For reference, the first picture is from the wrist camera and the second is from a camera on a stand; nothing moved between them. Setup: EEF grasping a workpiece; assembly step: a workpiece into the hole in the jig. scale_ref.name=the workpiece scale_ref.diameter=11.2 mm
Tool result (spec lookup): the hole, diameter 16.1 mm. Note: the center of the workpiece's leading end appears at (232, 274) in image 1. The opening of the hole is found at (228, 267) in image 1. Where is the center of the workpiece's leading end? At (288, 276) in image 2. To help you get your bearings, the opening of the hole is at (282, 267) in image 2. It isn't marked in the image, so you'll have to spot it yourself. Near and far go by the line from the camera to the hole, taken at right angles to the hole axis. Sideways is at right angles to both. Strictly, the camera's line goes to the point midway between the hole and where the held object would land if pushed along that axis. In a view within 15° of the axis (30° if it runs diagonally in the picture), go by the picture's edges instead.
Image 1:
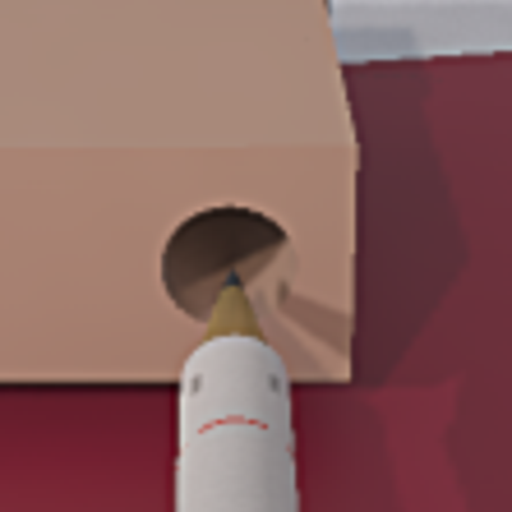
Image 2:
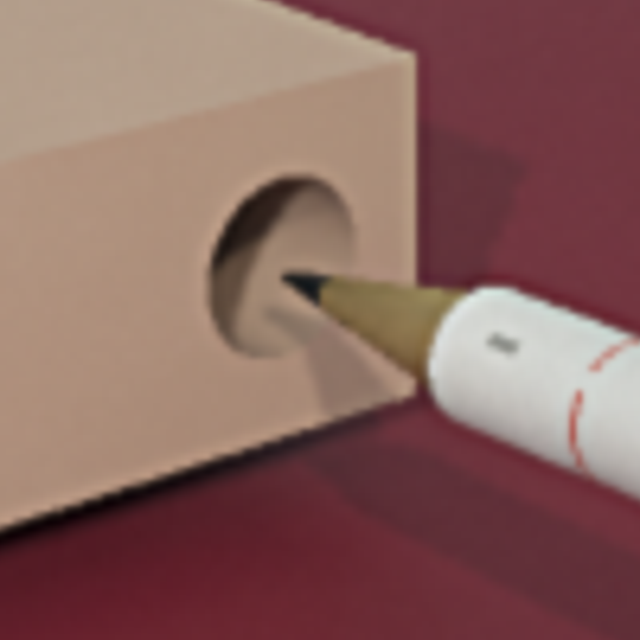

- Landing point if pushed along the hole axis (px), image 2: (286, 276)
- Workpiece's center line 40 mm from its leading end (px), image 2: (608, 405)

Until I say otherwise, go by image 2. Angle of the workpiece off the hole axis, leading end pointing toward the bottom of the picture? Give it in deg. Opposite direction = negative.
1.8
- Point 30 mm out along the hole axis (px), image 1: (236, 410)
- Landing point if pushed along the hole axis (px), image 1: (232, 274)
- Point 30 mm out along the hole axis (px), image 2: (522, 377)

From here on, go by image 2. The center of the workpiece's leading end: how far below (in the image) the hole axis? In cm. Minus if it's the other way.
0.05
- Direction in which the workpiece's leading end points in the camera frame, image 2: [-0.58, -0.13, 0.81]
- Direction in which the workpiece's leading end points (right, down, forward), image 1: [0.02, -0.28, 0.96]

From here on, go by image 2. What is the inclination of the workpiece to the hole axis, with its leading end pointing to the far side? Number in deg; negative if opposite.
2.6
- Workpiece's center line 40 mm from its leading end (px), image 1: (236, 459)
